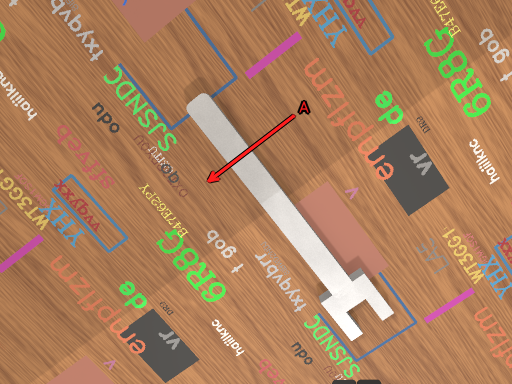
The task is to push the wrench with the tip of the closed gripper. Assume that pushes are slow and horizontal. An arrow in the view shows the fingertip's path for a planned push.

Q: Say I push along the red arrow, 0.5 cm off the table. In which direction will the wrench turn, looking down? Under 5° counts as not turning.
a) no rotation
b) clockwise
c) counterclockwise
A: c
